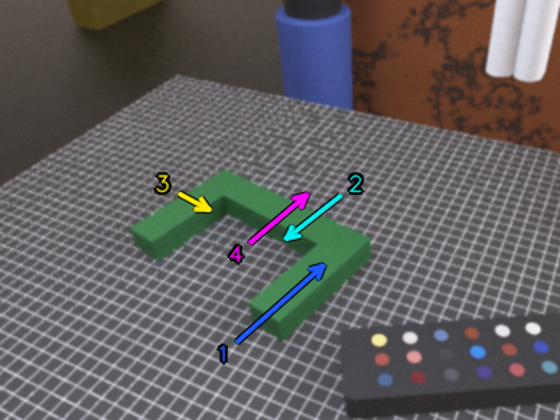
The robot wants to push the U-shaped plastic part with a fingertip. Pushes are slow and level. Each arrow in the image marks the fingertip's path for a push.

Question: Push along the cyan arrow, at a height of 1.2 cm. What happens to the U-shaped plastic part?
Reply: It slides, and turns clockwise by about 20° (seen from above).
